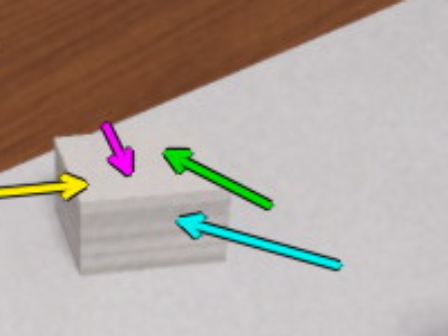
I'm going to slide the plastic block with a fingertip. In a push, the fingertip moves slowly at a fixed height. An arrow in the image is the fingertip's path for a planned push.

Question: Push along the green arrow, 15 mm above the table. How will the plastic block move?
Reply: It slides, and turns counterclockwise by about 25° (seen from above).
